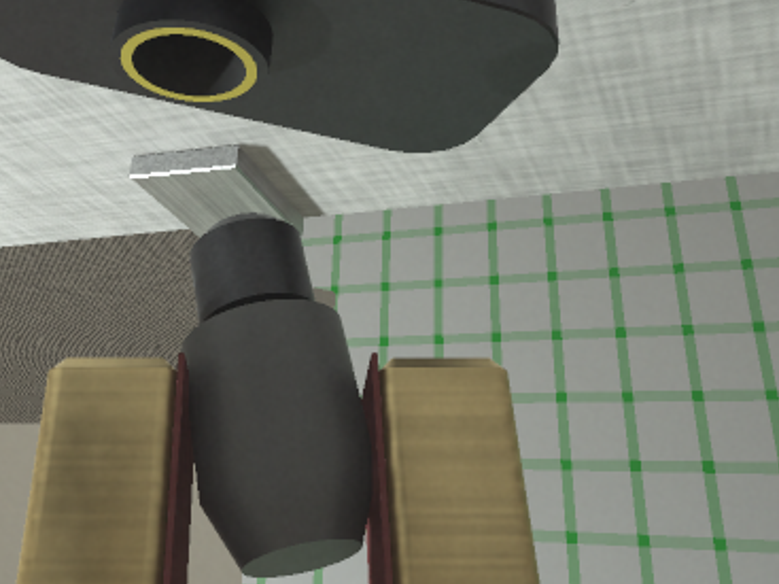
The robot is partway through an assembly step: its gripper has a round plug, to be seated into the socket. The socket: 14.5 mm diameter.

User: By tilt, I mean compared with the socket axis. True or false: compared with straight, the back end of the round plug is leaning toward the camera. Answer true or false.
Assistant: true
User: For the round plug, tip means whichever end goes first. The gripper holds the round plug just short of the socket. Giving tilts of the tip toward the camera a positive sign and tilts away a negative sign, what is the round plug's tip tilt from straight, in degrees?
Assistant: -10.2°
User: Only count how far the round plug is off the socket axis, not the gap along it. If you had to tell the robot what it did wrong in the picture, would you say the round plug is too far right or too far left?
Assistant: I'd say it's too far right.
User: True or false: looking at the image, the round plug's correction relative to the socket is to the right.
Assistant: False
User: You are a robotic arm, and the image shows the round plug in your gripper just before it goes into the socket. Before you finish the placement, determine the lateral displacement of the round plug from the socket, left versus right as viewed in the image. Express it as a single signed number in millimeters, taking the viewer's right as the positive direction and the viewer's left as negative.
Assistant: +9.6 mm
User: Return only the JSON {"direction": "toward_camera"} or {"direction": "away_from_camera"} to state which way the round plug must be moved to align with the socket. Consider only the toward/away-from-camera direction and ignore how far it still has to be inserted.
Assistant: {"direction": "toward_camera"}
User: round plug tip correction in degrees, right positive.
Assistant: 14.4
